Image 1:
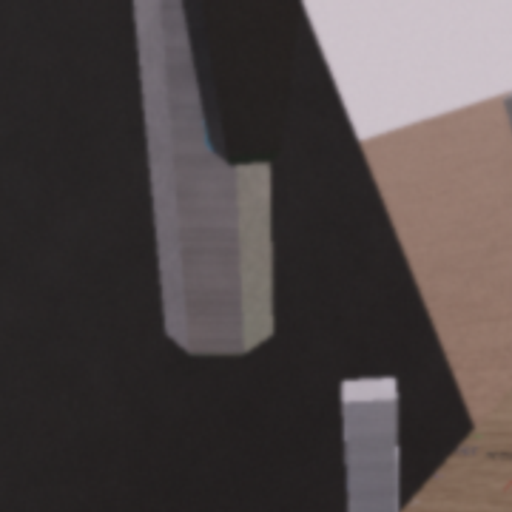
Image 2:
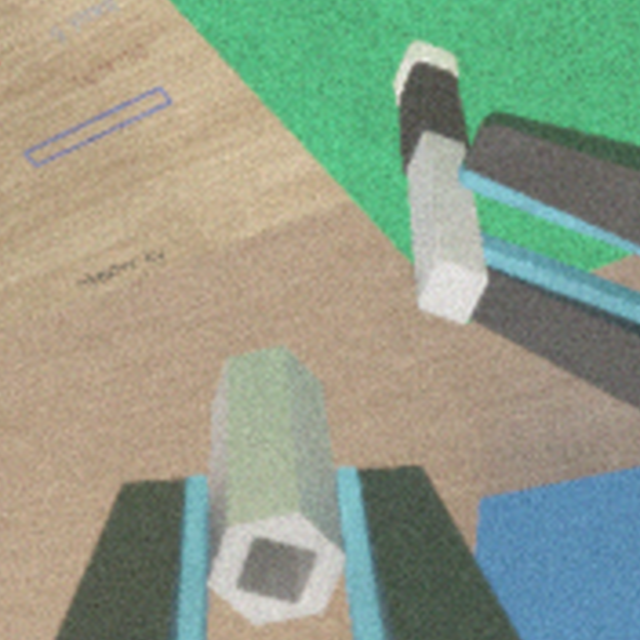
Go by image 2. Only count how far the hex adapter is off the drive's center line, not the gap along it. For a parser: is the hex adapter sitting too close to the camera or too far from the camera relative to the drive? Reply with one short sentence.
It is too far from the camera.

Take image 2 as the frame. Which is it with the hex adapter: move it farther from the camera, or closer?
Move it closer to the camera, 12.1 mm.

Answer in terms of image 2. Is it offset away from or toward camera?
Away

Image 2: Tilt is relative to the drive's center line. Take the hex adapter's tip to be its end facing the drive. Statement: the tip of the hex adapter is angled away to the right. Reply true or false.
false

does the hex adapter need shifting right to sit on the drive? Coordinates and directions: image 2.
yes

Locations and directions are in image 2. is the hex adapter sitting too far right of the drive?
no

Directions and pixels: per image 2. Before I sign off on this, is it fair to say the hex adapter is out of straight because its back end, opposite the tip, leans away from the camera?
No

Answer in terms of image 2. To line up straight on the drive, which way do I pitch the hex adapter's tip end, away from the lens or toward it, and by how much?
Toward the lens, 3°
